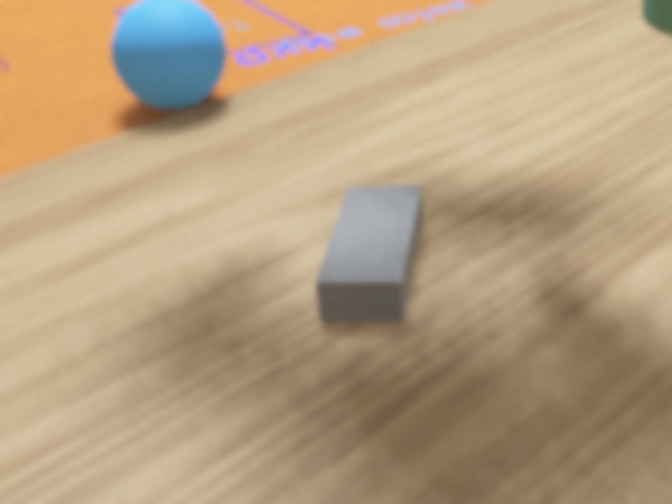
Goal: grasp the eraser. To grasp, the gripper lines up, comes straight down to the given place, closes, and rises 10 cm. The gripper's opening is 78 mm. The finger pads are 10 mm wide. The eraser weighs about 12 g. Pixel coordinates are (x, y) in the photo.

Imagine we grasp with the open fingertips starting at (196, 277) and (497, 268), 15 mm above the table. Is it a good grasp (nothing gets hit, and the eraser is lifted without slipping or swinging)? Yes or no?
No
